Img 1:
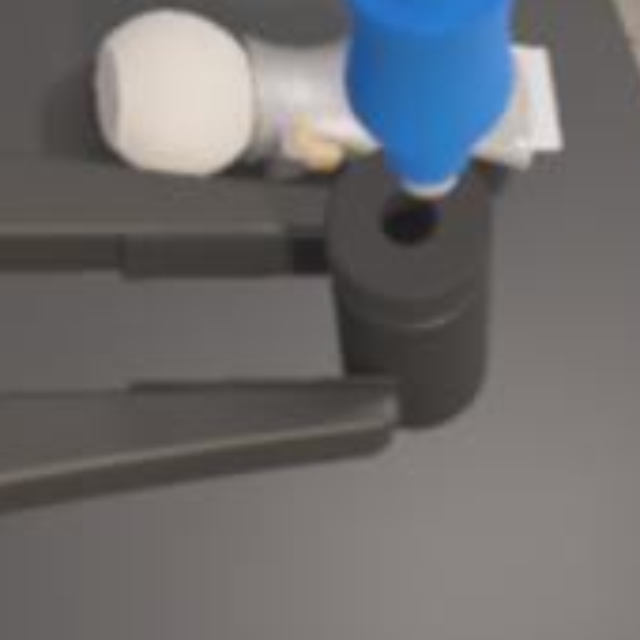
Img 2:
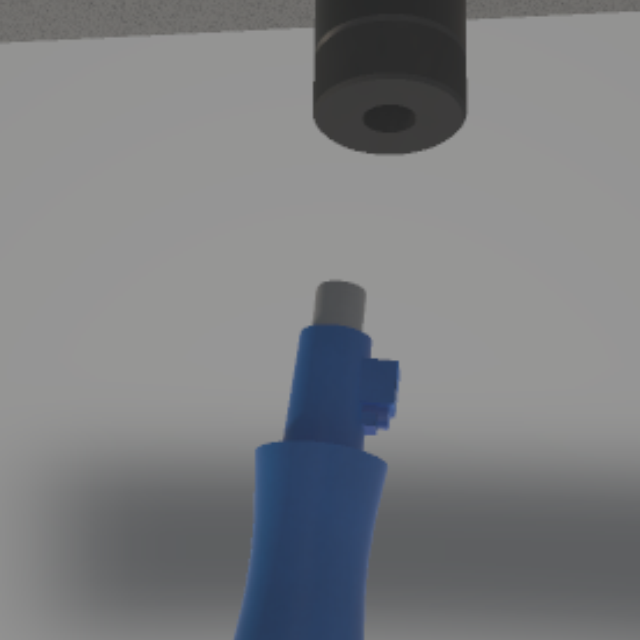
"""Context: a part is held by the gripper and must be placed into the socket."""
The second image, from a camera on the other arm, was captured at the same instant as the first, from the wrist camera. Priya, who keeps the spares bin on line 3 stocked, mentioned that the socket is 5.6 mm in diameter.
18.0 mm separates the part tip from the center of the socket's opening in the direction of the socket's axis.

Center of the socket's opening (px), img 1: [408, 217]
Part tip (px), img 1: [427, 168]
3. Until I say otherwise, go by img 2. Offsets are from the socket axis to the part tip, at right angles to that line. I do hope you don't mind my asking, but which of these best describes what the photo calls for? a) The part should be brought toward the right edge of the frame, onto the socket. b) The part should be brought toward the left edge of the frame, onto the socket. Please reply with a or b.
a
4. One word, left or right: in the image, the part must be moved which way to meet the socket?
right
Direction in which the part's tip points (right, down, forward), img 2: [0.11, -0.97, 0.20]
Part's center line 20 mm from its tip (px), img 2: [318, 482]
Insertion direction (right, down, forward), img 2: [0.01, -0.98, 0.22]
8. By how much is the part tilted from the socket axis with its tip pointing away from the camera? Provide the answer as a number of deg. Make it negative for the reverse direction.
-1
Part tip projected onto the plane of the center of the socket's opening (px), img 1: [430, 264]
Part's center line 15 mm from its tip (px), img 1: [428, 91]
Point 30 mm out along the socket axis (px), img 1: [401, 39]
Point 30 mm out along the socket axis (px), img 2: [388, 399]
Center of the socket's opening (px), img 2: [389, 118]
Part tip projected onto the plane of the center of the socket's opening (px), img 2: [343, 127]
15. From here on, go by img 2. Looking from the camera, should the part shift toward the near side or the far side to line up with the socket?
Near side
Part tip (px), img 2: [341, 290]
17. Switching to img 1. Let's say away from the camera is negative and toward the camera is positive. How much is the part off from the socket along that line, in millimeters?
+5 mm
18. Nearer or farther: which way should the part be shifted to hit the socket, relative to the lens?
Farther
